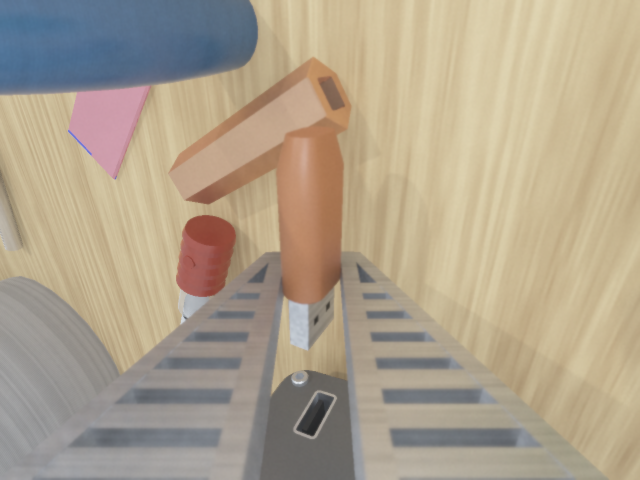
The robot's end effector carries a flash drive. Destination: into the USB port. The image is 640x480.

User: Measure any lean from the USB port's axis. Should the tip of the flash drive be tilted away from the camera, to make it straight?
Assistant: No

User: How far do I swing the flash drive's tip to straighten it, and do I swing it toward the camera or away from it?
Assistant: 2.1°, toward the camera

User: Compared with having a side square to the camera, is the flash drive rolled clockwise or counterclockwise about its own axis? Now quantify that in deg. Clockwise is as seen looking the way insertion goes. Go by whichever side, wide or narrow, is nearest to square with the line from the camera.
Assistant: 29.5° clockwise

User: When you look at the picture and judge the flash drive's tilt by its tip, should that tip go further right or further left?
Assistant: The tip should go further right.

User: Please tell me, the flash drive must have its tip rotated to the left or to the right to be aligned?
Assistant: To the right.

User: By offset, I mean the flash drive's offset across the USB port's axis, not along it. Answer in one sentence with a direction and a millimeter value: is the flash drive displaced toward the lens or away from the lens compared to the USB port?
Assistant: It is displaced 1.3 mm toward the lens.

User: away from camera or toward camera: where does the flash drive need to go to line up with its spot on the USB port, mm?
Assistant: away from camera, 1.3 mm

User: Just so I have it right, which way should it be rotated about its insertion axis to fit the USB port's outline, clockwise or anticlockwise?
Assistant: Anticlockwise

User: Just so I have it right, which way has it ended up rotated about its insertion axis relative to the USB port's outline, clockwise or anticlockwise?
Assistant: Clockwise

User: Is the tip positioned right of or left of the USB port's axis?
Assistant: Right

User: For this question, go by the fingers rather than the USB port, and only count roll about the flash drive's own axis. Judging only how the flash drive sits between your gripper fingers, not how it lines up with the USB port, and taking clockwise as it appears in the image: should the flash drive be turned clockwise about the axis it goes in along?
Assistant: No

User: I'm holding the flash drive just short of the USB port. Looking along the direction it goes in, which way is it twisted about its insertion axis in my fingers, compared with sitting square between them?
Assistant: Clockwise
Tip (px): (313, 331)
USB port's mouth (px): (315, 413)
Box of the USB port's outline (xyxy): [295, 391, 335, 437]
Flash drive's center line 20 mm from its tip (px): (312, 250)
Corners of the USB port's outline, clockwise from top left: (318, 391), (335, 397), (313, 437), (295, 430)
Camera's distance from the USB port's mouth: 10.4 cm
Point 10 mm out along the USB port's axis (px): (311, 383)
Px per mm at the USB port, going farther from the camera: 3.3
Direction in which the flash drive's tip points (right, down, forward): [0.00, 0.89, 0.45]
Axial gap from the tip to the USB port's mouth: 26.7 mm
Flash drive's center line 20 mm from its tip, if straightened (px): (303, 250)
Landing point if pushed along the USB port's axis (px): (323, 416)
